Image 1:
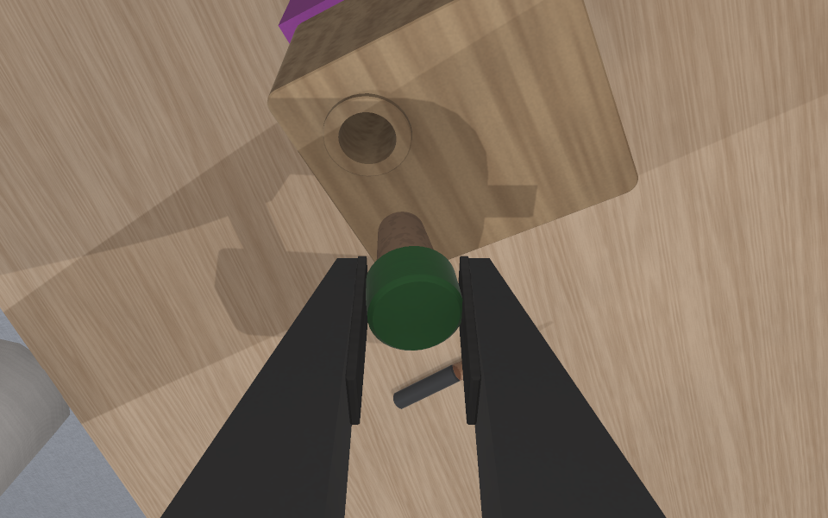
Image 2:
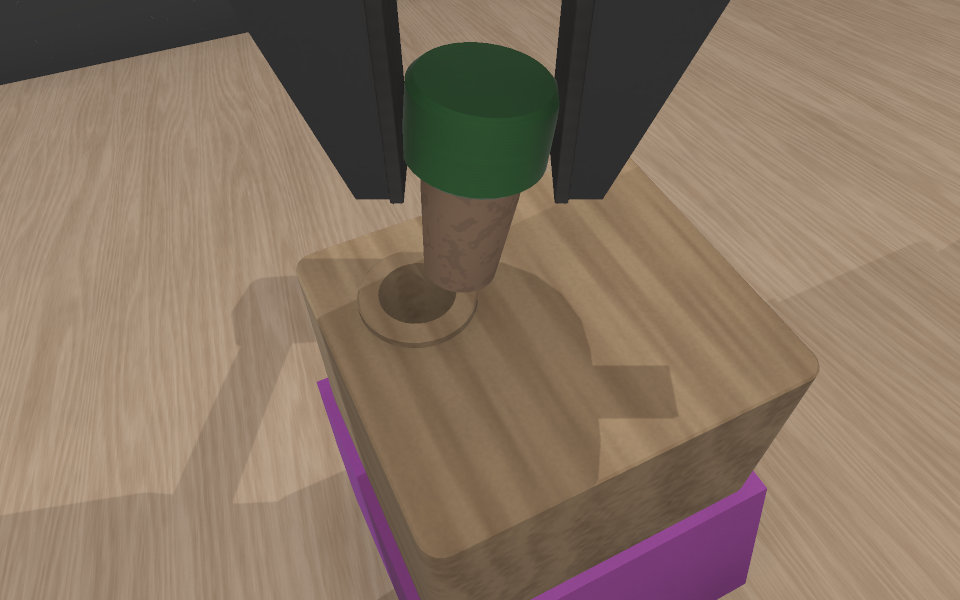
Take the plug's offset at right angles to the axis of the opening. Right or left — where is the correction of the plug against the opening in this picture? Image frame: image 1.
Left
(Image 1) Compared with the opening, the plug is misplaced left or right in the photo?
Right
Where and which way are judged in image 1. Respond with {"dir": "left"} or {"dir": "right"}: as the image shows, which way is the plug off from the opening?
{"dir": "right"}
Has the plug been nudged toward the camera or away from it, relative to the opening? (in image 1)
Away from it
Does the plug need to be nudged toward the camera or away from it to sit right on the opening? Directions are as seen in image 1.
Toward it
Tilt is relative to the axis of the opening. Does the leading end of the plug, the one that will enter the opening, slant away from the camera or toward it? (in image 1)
away
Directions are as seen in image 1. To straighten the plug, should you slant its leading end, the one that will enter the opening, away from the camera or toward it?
toward
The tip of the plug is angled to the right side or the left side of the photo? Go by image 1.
It is angled to the left side.
